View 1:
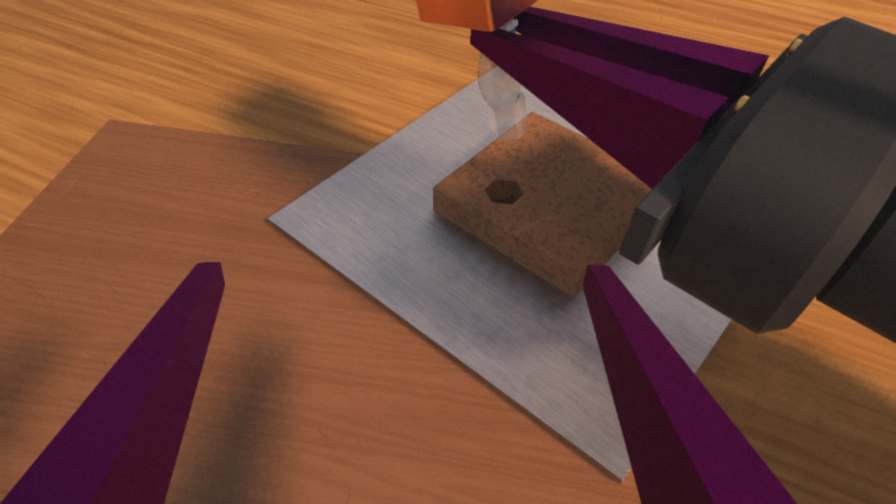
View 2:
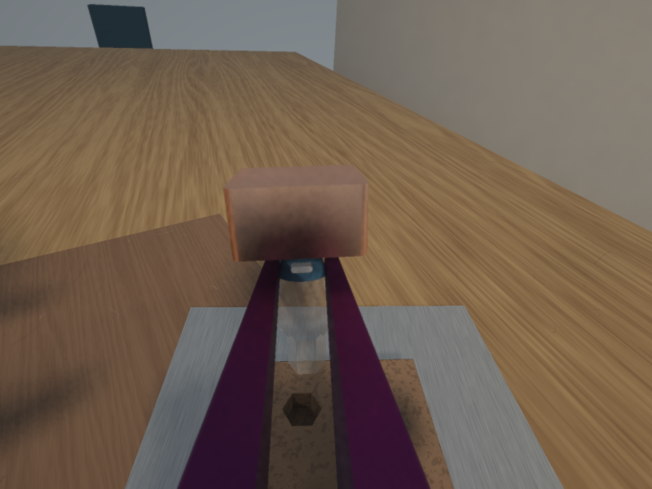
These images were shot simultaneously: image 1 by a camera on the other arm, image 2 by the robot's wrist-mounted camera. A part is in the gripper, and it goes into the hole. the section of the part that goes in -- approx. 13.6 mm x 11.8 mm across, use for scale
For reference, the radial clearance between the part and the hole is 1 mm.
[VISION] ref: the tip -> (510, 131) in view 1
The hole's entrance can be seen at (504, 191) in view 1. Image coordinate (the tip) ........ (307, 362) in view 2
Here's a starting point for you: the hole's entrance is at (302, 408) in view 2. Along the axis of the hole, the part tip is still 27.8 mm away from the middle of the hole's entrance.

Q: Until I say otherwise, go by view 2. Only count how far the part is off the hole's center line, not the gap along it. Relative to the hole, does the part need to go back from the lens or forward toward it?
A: Forward toward the lens, 1.0 mm.

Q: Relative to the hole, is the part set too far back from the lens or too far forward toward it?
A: Too far back from the lens, 1.0 mm.

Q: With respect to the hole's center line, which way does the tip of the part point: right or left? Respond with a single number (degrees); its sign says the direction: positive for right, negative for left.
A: +4

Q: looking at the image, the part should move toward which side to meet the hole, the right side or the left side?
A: the left side

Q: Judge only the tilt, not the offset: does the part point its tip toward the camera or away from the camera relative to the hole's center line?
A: Toward

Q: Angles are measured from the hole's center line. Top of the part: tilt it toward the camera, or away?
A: Toward
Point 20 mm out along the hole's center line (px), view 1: (508, 151)
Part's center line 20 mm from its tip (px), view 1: (502, 81)
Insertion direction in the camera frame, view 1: [-0.01, 0.67, 0.75]
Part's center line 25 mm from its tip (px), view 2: (304, 302)
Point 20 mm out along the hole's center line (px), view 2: (302, 378)
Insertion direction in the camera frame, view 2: [-0.05, 0.82, 0.57]
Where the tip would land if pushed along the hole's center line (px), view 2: (305, 406)
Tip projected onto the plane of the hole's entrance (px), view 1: (504, 187)

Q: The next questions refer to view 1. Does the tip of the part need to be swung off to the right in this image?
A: No.

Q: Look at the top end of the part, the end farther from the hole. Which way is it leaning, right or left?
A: Left
